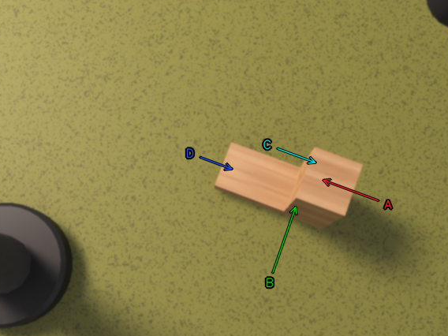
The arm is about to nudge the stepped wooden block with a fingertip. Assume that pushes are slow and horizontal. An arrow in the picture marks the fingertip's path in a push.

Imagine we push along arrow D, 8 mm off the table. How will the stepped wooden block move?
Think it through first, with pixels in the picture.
The push goes from [200, 157] to [231, 168].
In the picture, it goes mostly right.
The center of mass is at [302, 188]. Projected to the push's height, it's at [297, 193].
The push's line passes through the center of mass.
Pushing right, through the center of mass, slides it with almost no turn.
Answer: It slides along with almost no turn.
